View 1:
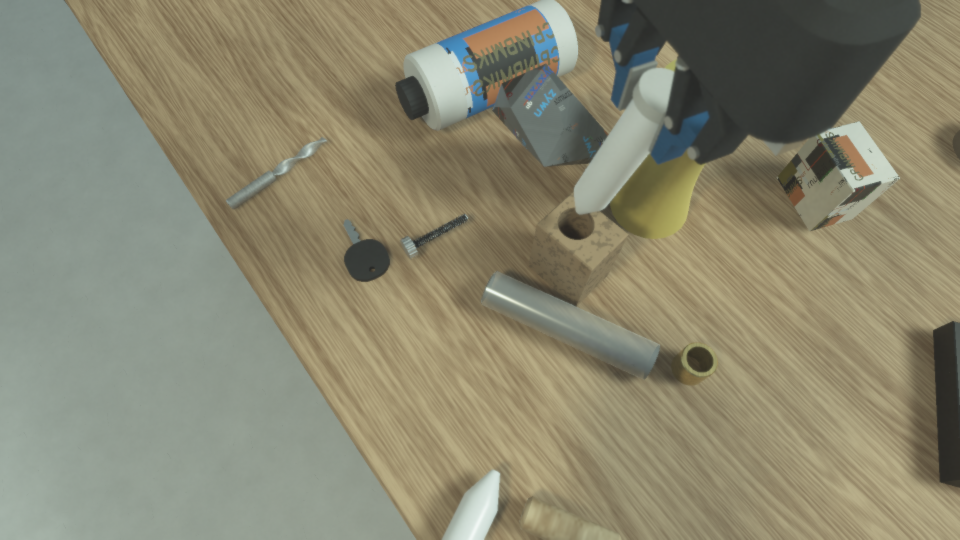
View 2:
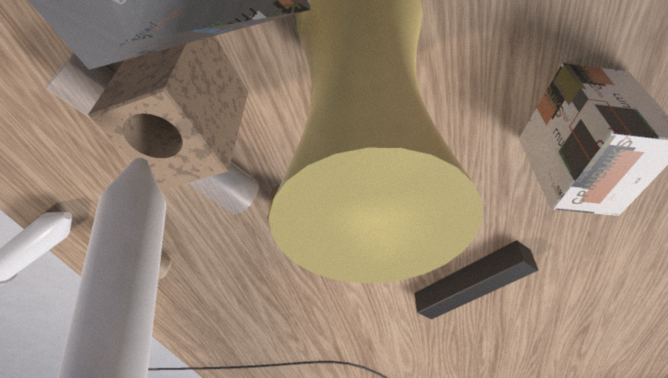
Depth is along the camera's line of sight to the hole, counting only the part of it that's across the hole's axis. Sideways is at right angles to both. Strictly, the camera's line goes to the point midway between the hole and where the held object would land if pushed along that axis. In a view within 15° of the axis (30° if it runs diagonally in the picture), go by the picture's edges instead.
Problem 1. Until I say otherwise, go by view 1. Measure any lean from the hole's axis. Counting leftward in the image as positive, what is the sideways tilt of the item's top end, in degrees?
-11°
